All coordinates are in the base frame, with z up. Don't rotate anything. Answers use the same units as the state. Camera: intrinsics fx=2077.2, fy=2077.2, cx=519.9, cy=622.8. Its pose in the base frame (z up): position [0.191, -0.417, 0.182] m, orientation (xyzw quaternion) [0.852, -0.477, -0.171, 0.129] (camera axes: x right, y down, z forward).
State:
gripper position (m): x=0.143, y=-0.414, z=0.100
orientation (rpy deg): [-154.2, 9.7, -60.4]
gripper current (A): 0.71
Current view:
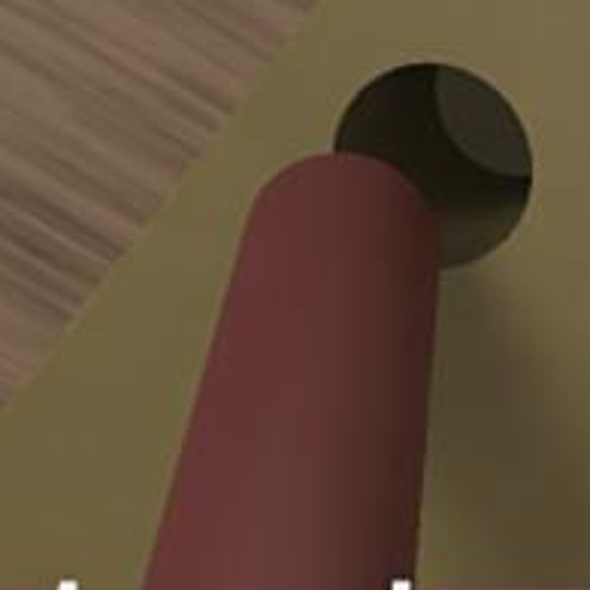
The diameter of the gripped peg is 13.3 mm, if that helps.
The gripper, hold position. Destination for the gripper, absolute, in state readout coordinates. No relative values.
x=0.143, y=-0.414, z=0.100

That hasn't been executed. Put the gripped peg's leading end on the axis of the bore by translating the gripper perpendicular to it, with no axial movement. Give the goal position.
x=0.150, y=-0.416, z=0.100
